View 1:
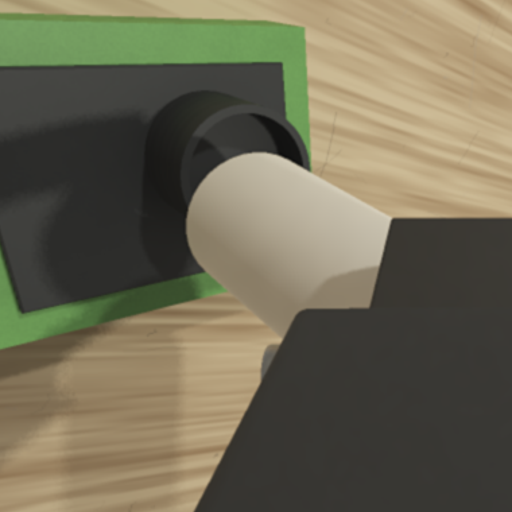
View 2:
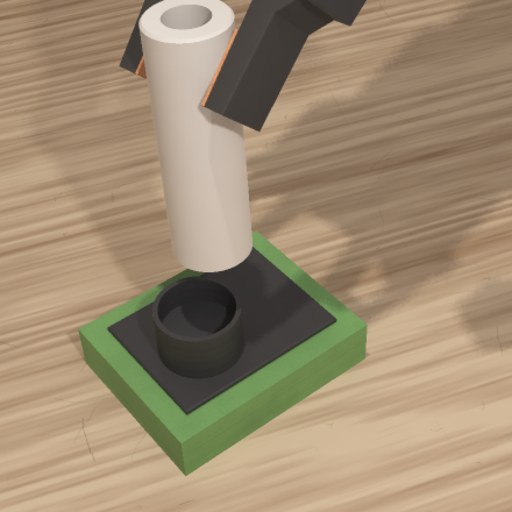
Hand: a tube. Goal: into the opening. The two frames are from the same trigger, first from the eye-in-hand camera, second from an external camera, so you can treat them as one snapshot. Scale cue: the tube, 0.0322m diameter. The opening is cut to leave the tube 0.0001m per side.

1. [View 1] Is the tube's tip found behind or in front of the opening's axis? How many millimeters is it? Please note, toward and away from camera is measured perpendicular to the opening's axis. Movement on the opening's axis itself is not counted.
In front, 8 mm

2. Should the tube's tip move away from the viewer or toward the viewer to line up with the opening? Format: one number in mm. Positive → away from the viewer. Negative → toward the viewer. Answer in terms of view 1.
+8

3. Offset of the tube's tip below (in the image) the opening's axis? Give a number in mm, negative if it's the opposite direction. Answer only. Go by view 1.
+9

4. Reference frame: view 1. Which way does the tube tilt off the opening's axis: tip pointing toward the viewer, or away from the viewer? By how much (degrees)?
Toward, 1°

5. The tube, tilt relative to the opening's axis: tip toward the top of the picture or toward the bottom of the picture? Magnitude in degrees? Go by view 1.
Up, 3°

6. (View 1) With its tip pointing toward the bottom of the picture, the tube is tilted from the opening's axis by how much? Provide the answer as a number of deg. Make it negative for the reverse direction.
-3
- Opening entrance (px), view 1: (250, 176)
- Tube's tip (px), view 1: (256, 222)
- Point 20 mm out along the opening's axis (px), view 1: (289, 195)
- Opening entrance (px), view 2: (196, 307)
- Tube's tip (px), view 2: (212, 245)
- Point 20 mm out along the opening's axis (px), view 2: (193, 273)
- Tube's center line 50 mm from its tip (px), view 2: (200, 141)
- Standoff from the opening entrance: 26 mm
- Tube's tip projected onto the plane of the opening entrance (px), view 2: (216, 290)
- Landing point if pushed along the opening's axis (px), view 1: (207, 194)

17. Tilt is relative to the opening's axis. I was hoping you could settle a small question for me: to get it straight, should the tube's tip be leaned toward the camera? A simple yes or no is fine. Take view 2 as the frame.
No

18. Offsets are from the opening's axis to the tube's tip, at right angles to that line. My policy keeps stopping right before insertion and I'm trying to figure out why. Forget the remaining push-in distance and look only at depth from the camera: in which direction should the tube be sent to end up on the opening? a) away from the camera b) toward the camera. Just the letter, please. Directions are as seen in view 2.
b

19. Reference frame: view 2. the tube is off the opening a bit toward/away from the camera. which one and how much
away, 9 mm
